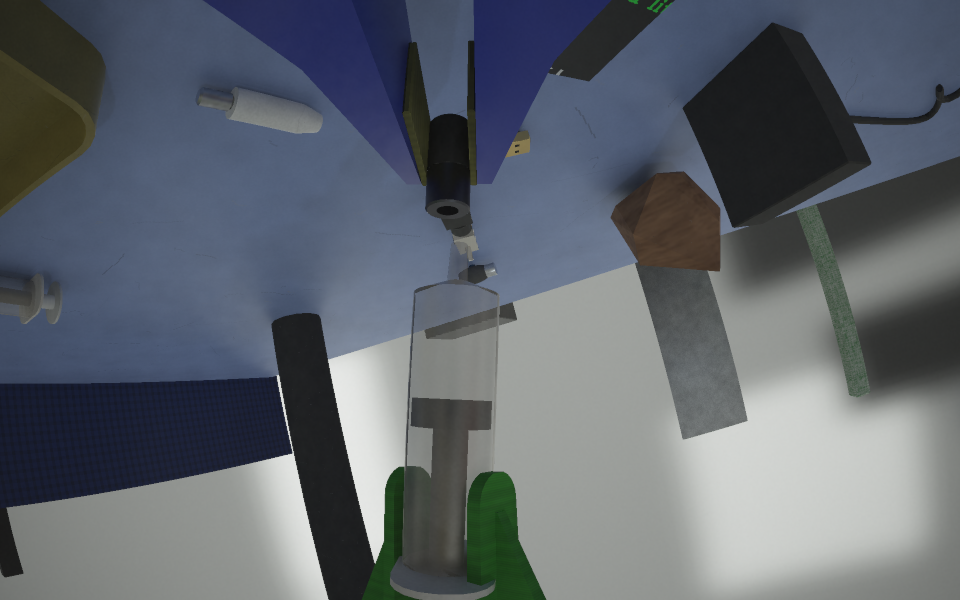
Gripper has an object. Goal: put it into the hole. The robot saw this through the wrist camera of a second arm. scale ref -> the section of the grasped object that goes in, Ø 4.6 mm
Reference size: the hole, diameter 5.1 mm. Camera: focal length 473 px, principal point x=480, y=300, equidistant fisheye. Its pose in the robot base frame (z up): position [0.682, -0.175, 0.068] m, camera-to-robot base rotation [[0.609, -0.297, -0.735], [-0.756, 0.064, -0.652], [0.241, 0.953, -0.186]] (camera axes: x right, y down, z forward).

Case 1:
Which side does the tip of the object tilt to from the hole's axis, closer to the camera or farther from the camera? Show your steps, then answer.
Tip at x=459, y=244
50 mm back along its center line: x=449, y=469
If it were straight, that would be at x=457, y=470
The difference has a component of 0.8 px farther from the camera
At about 0.51 px/mm, that's 0.8 / 0.51 = 1.6 mm
Its rear end leans asin(1.6 / 50) = 2° that way, so its tip points closer to the camera
So: closer
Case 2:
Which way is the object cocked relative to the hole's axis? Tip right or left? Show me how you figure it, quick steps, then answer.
Tip at x=459, y=244
50 mm back along its center line: x=449, y=469
If it were straight, that would be at x=457, y=470
The difference has a component of 8.3 px left
At about 4.74 px/mm, that's 8.3 / 4.74 = 1.8 mm
Its rear end leans asin(1.8 / 50) = 2° that way, so its tip points right
So: right
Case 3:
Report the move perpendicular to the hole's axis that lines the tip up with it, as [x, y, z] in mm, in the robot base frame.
[0.4, 3.6, -0.8]
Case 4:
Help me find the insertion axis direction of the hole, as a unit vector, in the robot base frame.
[0.11, -0.22, -0.97]
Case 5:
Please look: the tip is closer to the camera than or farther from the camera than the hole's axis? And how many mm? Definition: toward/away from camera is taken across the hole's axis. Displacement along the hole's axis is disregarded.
farther, 2.4 mm
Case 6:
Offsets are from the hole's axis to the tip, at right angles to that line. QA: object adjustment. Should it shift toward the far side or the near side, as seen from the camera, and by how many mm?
Near side, 2.4 mm
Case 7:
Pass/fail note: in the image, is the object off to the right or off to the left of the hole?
Off to the right
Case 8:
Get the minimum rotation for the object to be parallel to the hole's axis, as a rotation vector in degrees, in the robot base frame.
[1, 3, -1]
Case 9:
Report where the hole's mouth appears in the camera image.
x=447, y=210
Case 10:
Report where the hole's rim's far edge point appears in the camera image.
x=447, y=215
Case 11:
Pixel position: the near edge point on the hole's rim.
x=447, y=205
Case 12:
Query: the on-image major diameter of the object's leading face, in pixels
16 px
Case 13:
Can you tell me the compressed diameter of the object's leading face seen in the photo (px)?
5 px
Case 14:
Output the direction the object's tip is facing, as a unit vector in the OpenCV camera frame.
[0.04, -0.97, 0.22]
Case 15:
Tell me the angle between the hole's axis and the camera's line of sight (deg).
65°
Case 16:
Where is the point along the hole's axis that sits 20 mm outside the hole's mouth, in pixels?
x=445, y=295
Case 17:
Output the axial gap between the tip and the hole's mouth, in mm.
7.3 mm
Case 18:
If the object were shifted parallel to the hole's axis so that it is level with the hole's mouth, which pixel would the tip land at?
x=459, y=215
